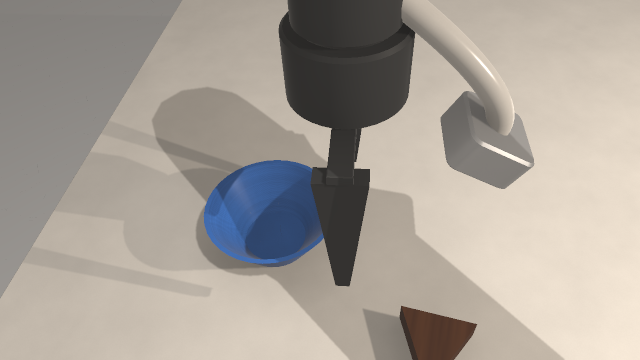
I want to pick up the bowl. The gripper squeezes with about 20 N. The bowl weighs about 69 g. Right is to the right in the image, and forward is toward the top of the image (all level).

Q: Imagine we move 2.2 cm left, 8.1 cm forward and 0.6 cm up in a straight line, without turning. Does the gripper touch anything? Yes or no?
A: No
